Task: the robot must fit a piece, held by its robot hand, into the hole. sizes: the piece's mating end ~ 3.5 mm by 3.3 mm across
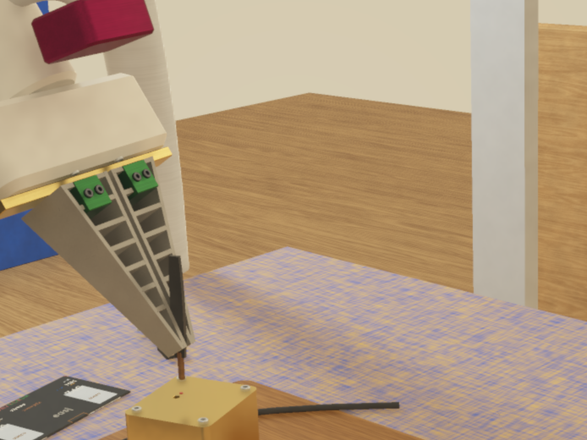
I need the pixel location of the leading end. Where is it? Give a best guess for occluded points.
[182, 379]
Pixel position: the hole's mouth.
[176, 397]
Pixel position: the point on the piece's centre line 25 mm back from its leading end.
[179, 333]
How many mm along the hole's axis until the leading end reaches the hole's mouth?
12 mm
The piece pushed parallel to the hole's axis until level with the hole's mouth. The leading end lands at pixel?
[183, 400]
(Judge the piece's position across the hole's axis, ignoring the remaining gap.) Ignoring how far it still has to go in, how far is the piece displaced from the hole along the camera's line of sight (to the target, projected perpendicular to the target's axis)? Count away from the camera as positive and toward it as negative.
-5 mm
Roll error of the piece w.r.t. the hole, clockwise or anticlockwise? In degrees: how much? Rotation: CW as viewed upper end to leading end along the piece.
Can't tell exactly from this view: somewhere between 18 degrees clockwise and 51 degrees anticlockwise. I'd look again from closer, or from another side.
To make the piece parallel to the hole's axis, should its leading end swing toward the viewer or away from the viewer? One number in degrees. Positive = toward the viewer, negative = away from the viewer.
-1
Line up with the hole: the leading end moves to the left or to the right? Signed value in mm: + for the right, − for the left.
-4
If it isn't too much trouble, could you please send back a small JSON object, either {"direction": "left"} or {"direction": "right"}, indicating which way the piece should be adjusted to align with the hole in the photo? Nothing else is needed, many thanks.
{"direction": "left"}
